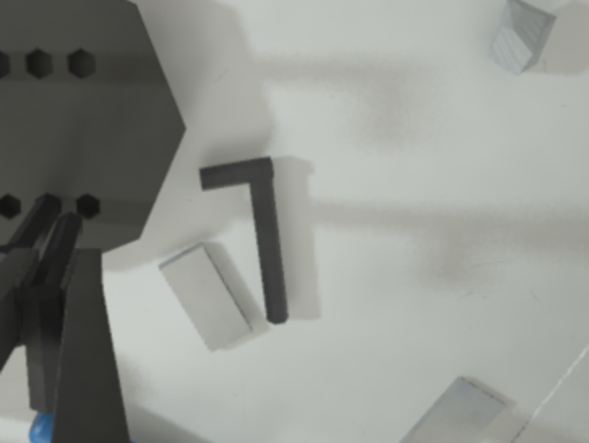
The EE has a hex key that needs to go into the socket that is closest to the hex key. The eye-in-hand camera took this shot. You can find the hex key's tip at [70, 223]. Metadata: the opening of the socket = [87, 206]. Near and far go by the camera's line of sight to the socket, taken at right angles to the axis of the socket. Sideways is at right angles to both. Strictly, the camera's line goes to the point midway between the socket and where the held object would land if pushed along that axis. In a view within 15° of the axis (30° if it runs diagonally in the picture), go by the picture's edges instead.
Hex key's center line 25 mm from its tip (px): [61, 254]
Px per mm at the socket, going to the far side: 3.0
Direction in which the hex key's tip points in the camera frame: [-0.05, -0.28, 0.96]
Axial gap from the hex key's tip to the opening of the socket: 1.6 cm
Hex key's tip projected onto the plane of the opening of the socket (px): [77, 207]
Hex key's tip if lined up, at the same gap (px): [81, 222]

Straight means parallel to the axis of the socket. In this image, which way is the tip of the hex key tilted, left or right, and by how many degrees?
Left, 2 degrees

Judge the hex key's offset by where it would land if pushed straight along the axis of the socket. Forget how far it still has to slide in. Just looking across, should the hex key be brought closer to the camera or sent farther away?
closer

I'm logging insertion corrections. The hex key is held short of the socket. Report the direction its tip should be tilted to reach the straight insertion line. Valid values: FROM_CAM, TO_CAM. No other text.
TO_CAM

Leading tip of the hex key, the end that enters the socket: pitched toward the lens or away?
Away
